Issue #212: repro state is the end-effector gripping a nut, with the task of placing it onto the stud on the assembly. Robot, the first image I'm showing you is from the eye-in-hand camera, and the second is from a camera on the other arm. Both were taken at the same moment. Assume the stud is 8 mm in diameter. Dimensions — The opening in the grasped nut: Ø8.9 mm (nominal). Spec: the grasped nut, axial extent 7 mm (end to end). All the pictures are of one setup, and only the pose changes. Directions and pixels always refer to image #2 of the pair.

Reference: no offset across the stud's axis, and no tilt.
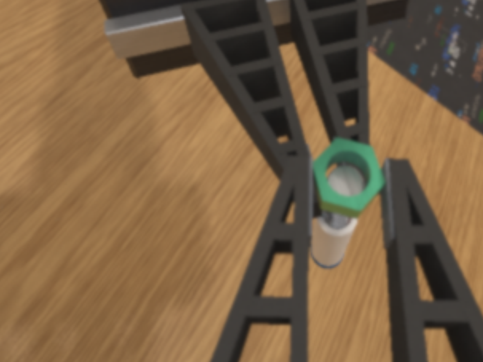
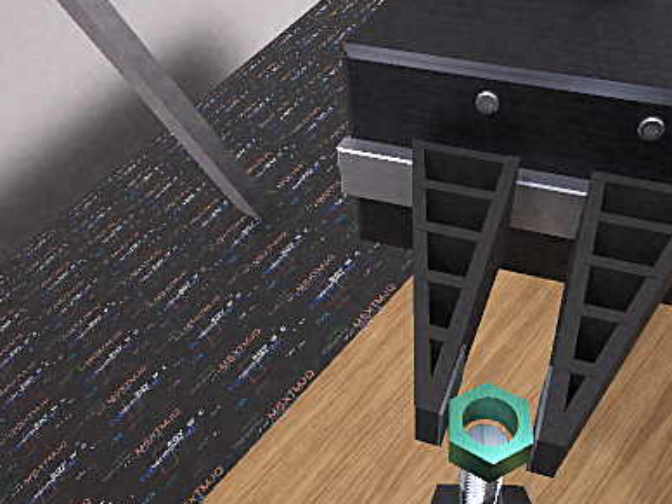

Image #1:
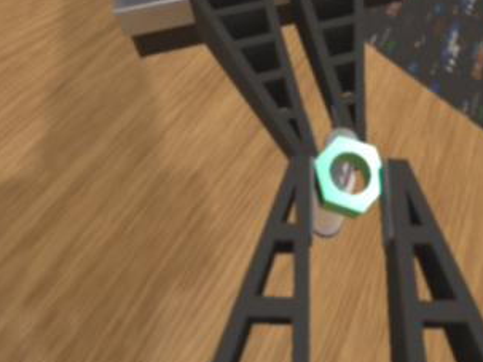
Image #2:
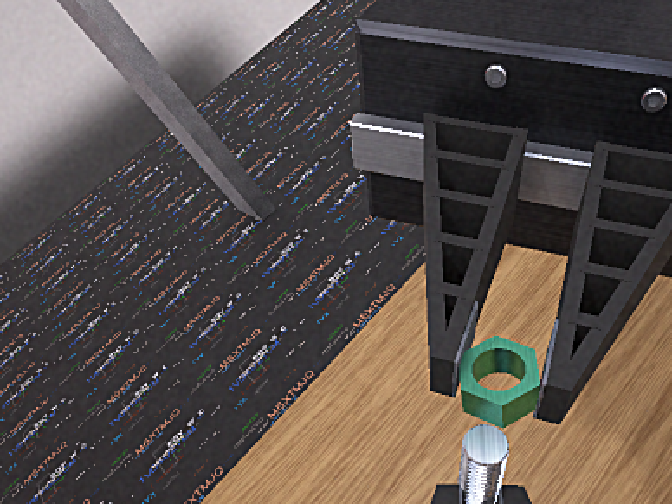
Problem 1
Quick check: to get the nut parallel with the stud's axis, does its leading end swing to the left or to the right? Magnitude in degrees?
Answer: 7.7° left
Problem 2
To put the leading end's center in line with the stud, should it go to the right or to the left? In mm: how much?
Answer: 1 mm left
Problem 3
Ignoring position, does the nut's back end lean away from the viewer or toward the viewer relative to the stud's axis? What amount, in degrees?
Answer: 0.2° away
